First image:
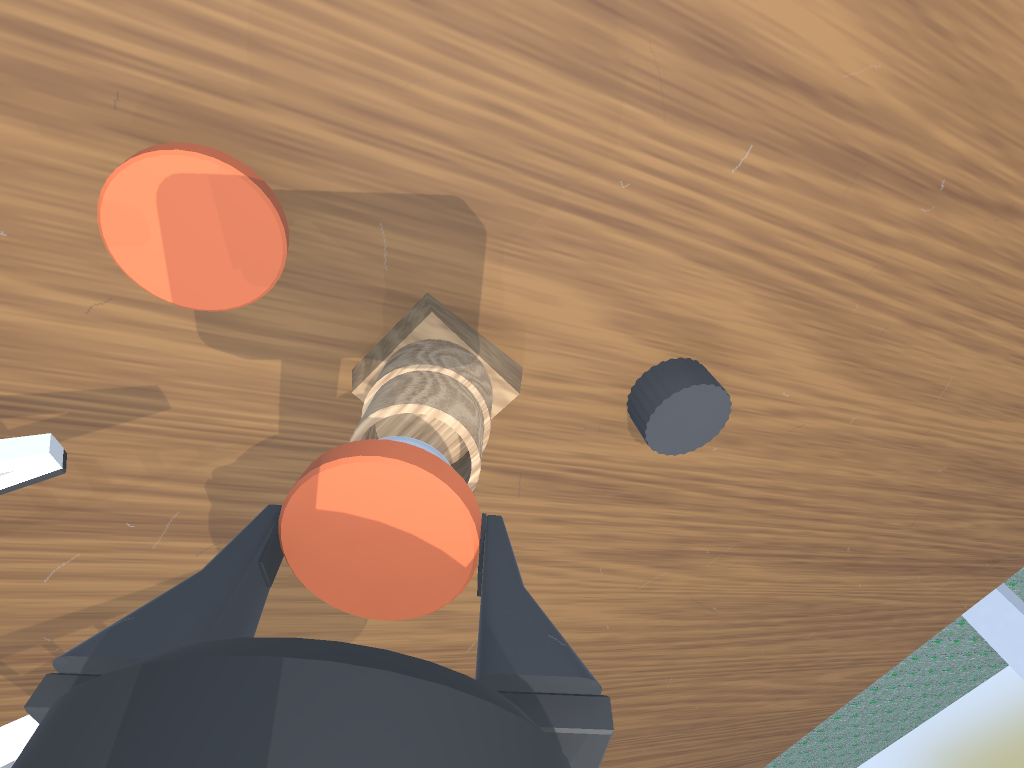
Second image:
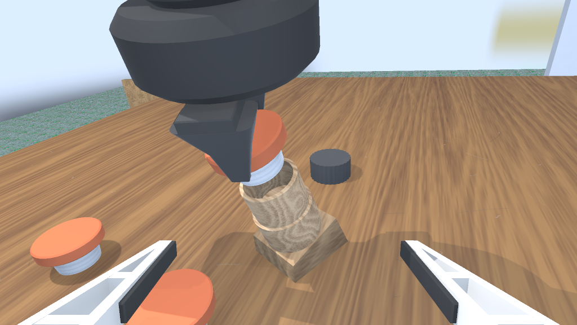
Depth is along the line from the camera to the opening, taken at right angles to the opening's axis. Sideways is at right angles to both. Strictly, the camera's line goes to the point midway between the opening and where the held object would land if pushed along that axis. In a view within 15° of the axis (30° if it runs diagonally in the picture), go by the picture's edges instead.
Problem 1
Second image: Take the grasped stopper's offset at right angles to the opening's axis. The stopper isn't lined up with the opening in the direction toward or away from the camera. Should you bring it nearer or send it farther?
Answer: Farther
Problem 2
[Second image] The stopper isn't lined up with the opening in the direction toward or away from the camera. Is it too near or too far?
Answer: Too near
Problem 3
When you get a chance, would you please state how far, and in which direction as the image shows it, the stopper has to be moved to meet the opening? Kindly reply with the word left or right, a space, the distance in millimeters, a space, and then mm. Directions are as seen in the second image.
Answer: right 0.7 mm
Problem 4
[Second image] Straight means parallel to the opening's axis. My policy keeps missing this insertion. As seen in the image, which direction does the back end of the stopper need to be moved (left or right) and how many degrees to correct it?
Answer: Right, 2 degrees
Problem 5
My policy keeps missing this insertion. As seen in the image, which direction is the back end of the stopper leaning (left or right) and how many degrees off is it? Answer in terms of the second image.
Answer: Left, 2 degrees
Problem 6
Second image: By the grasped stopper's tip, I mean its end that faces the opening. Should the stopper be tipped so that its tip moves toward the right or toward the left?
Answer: Its tip should move toward the left.
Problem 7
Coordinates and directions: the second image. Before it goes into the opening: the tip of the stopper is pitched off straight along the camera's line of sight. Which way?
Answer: Away from the lens
